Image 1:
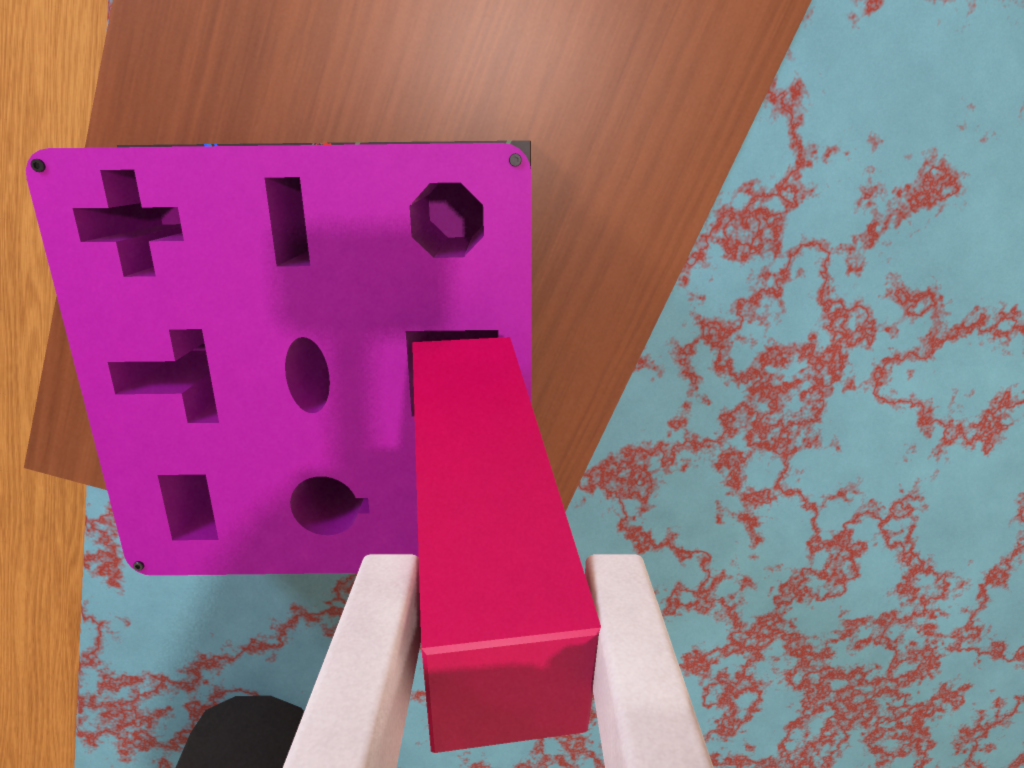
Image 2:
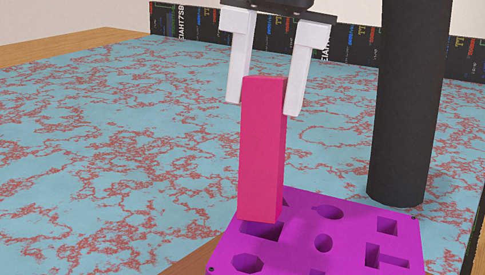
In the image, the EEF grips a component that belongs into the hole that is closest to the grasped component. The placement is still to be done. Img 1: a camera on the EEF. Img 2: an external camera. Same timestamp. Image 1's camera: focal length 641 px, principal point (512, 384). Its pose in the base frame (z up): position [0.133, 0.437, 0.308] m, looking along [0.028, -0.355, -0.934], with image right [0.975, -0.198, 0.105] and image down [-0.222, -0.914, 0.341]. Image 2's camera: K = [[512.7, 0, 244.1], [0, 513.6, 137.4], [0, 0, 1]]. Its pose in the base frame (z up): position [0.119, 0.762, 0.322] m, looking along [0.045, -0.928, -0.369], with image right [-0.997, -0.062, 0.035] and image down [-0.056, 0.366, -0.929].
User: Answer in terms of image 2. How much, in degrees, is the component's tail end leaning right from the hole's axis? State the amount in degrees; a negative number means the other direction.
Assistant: -6
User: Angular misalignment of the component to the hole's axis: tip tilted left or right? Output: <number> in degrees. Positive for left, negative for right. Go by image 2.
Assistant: -6
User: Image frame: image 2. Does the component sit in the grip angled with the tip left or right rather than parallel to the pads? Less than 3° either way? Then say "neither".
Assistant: Right
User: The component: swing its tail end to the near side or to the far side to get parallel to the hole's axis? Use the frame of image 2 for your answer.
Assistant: Near side
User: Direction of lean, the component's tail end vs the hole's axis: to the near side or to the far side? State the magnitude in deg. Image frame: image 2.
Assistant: Far side, 12°
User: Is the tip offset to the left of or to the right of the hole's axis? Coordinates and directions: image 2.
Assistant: Left
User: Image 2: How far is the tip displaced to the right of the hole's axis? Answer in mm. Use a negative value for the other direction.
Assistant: -4
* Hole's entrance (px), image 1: (453, 374)
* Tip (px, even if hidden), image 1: (462, 380)
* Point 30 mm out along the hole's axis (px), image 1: (446, 403)
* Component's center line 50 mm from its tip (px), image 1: (476, 465)
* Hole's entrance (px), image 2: (262, 227)
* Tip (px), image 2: (259, 216)
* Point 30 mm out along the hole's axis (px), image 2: (267, 198)
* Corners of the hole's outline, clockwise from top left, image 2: (249, 213), (284, 222), (277, 242), (239, 232)
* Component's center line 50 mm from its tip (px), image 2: (262, 161)
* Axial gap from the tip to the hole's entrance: 11 mm
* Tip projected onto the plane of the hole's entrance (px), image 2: (257, 226)
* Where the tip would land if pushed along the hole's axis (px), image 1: (464, 370)
